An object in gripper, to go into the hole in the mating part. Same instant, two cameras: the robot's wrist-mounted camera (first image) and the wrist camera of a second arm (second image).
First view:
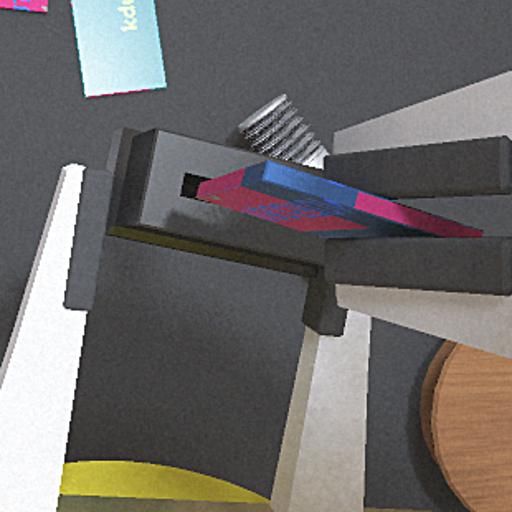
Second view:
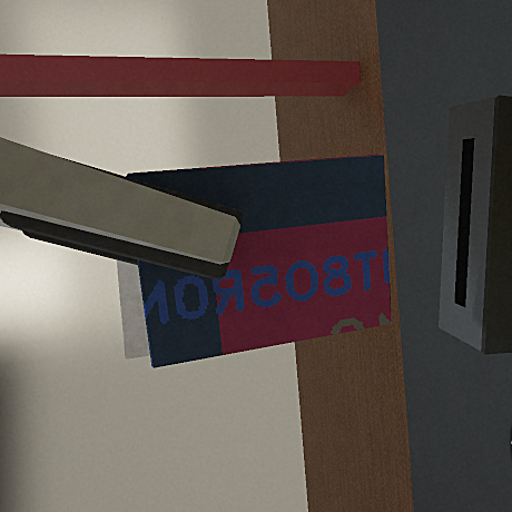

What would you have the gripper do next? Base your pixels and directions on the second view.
Swing the object's rear end 7° up in the image, pivoting on its leading end. Turn it 5° counterclockwise, as seen from its rear end. Move the object 2.7 mm up in the image and 2.7 mm farther from the camera. Then guide it straight in.
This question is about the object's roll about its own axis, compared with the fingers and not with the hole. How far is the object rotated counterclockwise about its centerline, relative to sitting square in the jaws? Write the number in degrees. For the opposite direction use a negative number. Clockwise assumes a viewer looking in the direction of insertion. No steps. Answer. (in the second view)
-18
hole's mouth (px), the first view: (259, 202)
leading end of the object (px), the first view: (279, 216)
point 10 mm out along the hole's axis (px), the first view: (287, 200)
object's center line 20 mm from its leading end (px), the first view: (332, 210)
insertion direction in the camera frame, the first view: [-0.27, 0.01, 0.96]
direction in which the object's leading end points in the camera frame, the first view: [-0.15, 0.03, 0.99]
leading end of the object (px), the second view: (385, 240)
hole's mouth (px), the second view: (464, 222)
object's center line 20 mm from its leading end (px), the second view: (240, 259)
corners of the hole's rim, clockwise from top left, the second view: (462, 139), (474, 137), (465, 307), (454, 302)
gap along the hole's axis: 13.8 mm
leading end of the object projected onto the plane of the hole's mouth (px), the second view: (472, 241)
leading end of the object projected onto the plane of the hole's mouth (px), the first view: (241, 217)
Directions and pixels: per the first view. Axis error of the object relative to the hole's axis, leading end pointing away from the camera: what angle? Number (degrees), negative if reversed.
+7
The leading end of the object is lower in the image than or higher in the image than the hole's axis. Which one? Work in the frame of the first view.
lower
